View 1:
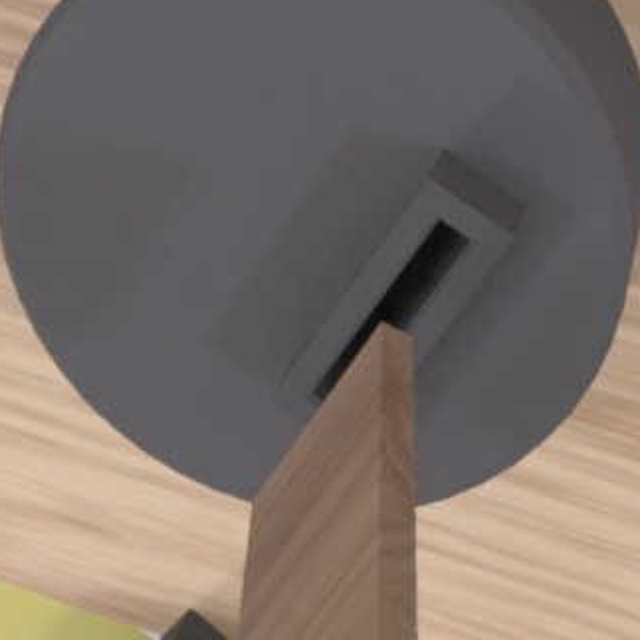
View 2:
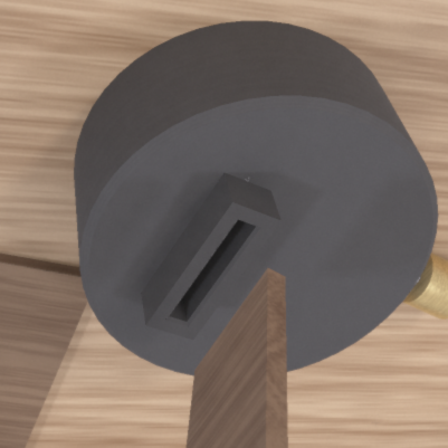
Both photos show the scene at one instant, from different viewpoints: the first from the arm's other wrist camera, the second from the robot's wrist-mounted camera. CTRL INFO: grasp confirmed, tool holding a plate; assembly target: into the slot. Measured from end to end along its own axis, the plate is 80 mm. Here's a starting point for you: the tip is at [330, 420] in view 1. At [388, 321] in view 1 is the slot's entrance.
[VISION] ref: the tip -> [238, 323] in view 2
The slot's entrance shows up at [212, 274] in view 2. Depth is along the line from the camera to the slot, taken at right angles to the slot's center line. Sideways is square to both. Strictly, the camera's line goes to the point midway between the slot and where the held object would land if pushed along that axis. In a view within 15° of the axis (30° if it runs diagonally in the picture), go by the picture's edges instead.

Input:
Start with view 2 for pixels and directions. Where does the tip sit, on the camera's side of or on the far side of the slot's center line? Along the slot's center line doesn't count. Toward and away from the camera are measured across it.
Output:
Camera's side
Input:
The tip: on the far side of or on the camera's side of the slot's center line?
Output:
Camera's side
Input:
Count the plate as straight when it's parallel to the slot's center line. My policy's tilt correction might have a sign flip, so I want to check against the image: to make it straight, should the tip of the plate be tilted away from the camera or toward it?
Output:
The tip should be tilted toward the camera.
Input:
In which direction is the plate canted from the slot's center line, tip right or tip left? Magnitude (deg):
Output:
10.4 deg right
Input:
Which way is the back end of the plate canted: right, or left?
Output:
It's canted left.
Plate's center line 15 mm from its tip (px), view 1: [325, 509]
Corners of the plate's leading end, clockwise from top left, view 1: [381, 320], [412, 336], [282, 515], [252, 501]
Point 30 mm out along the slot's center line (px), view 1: [327, 443]
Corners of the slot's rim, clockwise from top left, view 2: [238, 221], [256, 228], [187, 323], [169, 318]
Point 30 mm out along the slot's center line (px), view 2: [236, 380]
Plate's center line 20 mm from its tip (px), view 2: [235, 392]
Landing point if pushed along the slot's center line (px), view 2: [223, 260]
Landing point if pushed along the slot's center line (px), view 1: [368, 345]
